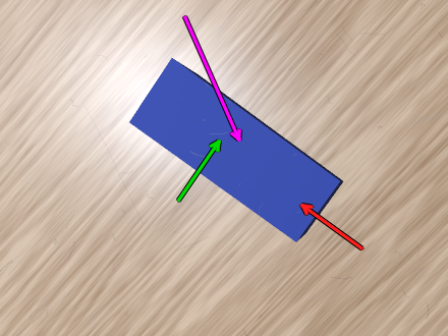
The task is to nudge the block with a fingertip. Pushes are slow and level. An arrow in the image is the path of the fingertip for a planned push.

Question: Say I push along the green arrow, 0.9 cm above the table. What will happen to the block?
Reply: It slides, and turns clockwise by about 25° (seen from above).
